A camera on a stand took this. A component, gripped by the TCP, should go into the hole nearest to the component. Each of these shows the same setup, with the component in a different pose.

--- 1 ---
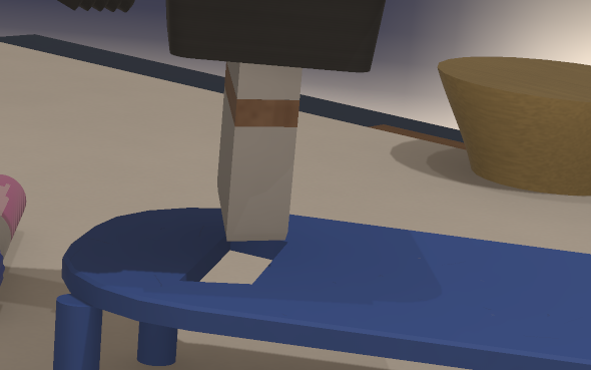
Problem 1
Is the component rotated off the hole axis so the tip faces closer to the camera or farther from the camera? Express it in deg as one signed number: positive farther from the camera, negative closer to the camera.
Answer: 0

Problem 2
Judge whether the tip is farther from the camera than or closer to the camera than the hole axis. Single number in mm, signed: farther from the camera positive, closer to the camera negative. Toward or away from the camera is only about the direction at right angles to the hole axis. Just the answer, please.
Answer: 5.7
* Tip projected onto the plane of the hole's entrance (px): (248, 246)

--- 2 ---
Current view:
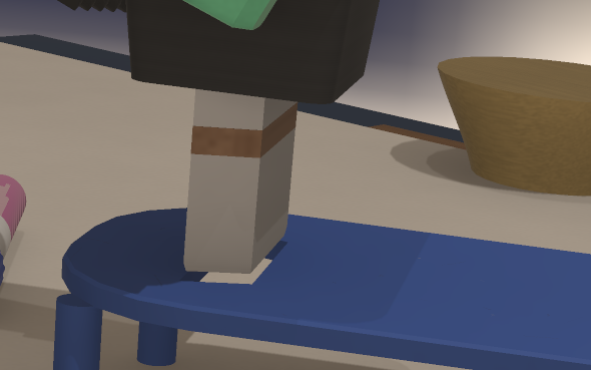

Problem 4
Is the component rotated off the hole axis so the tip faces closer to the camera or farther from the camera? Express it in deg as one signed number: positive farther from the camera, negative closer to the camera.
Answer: 0

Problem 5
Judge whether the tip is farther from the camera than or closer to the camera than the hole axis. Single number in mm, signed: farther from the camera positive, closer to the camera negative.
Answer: 0.0
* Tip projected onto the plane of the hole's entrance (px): (238, 257)

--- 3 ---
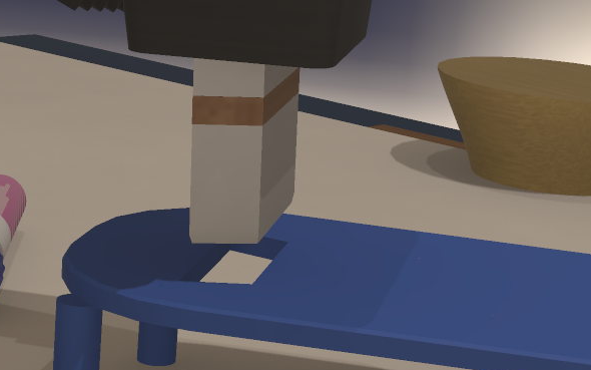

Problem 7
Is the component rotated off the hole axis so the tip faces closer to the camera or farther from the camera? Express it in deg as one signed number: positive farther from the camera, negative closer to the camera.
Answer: 1

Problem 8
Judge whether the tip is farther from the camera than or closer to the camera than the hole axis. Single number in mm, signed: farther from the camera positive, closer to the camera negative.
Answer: -2.0
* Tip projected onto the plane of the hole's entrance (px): (242, 262)

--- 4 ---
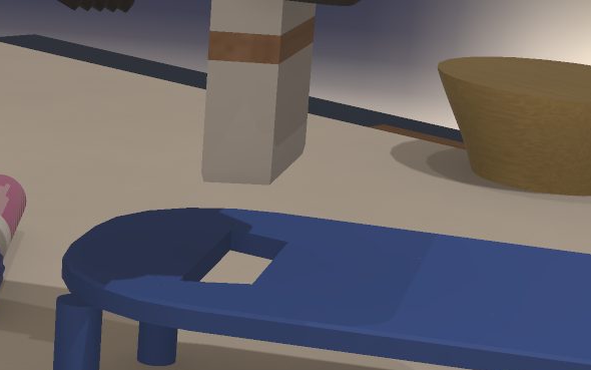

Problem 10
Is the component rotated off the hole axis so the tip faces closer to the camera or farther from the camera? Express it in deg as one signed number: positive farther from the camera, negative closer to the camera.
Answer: 0

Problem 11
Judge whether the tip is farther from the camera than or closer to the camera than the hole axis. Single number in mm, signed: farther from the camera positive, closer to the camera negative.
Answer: -1.9
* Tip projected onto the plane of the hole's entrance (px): (249, 263)

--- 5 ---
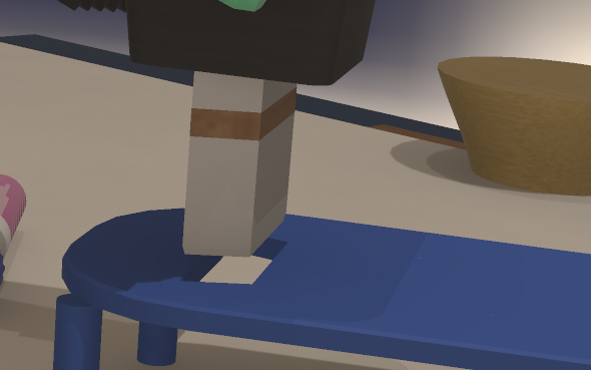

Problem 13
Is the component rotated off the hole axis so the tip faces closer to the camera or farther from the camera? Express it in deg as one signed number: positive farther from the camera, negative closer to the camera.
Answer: 0

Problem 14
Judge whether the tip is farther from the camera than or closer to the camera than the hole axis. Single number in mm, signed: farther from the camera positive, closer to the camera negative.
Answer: 0.1
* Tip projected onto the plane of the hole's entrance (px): (236, 257)

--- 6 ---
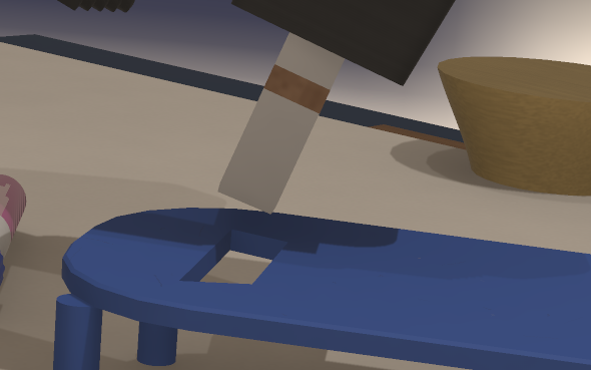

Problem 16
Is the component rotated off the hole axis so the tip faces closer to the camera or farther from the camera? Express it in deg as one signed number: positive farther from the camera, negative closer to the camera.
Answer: -7

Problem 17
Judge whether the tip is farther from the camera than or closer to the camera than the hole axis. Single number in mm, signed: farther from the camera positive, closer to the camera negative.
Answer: 15.2
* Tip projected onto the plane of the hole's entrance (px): (246, 226)
